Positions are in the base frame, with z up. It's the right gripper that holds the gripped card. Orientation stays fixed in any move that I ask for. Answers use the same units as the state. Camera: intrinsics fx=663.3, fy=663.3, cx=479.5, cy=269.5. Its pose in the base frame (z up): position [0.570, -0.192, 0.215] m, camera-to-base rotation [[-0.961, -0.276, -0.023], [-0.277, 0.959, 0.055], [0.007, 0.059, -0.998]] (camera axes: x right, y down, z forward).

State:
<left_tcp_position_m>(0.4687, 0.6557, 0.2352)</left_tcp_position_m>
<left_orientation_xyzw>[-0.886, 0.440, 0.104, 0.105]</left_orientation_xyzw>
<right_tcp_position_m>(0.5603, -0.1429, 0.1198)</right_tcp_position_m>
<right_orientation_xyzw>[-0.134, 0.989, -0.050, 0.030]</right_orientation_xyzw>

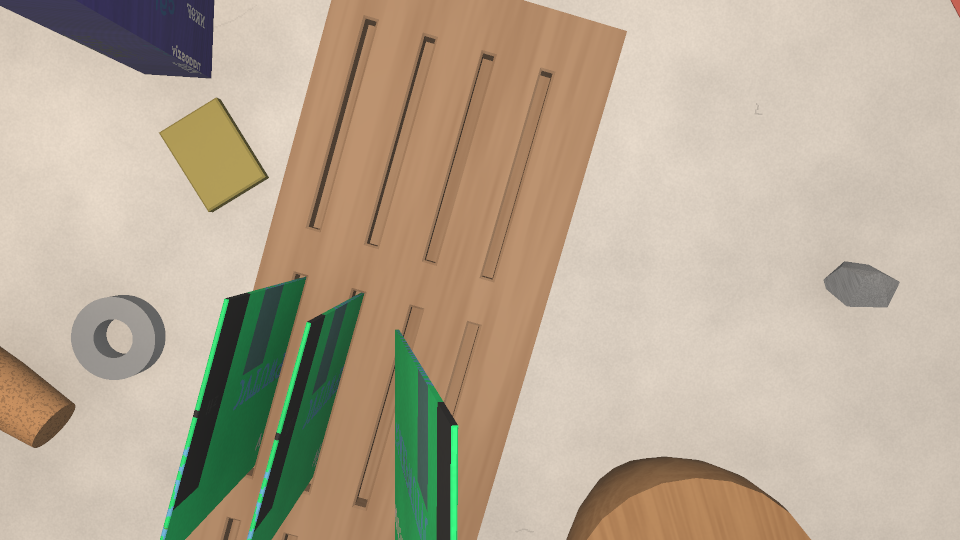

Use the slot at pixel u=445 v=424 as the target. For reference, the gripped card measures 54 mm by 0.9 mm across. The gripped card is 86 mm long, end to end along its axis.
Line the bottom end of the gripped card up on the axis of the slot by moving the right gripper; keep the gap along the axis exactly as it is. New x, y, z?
(0.5491, -0.1456, 0.1198)

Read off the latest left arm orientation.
[-0.886, 0.440, 0.104, 0.105]

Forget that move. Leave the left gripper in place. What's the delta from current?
(0.0000, 0.0000, 0.0000)
